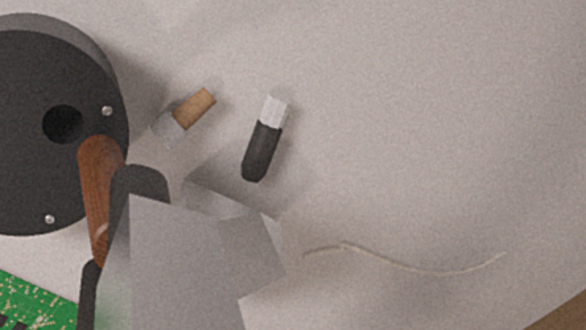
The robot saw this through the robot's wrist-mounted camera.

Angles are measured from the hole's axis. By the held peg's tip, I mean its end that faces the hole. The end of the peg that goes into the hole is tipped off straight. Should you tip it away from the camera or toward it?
toward

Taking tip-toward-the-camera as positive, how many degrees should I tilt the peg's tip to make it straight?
6 degrees

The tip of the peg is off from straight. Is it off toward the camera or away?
away

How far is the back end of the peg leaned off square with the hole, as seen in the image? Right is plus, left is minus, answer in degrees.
2°

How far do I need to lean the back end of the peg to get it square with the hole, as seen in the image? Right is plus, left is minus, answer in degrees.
-2°

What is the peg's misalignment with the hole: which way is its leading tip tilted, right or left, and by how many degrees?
Left, 2 degrees

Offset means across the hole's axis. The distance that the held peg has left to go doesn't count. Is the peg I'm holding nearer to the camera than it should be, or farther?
It's farther than it should be.

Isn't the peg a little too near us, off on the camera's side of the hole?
No

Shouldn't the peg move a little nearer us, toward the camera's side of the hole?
Yes

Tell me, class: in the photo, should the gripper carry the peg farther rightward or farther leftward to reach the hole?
It should carry it farther leftward.

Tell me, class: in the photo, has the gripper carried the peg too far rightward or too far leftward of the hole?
It has carried it too far rightward.
